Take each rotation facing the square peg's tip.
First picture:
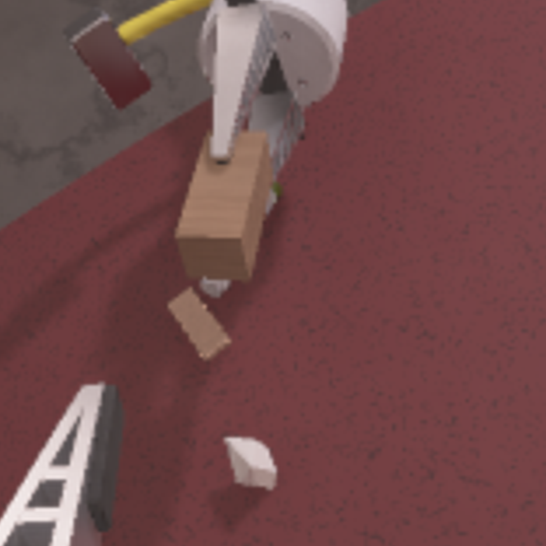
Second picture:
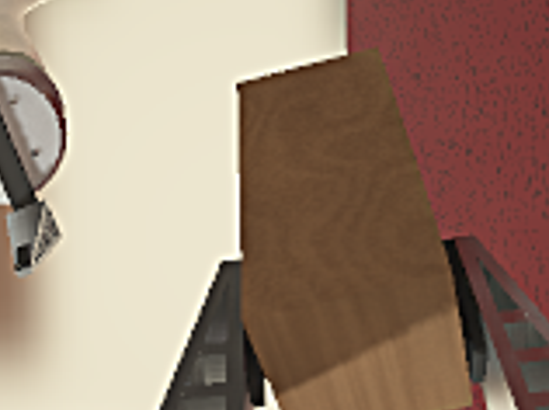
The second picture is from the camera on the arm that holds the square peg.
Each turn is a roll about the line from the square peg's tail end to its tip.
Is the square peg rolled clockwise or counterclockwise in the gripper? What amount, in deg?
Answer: Clockwise, 10 degrees
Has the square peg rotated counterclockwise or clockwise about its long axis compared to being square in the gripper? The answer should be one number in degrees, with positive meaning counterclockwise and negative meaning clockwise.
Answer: -10
